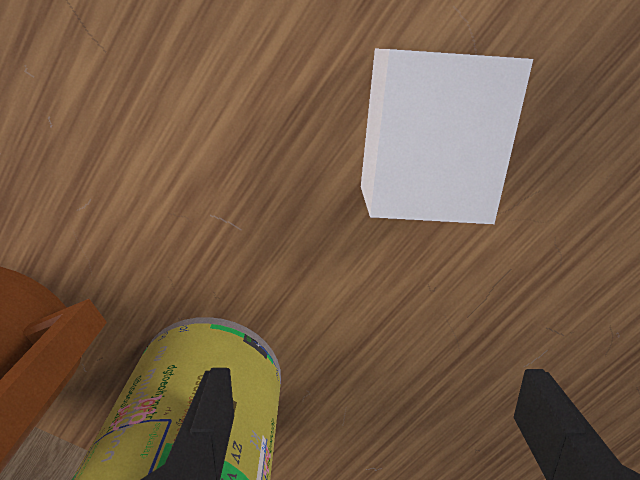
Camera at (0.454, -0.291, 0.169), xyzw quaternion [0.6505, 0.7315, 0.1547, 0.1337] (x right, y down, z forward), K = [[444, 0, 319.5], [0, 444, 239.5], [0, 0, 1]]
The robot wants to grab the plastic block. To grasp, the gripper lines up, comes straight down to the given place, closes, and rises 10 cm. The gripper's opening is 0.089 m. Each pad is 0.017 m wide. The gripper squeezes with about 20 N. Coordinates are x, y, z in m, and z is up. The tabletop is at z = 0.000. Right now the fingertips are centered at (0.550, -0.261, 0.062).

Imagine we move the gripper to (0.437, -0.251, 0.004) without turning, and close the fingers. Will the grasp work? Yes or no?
No

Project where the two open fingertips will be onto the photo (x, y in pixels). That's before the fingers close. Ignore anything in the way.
(308, 5) and (577, 8)

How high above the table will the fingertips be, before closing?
0.004 m
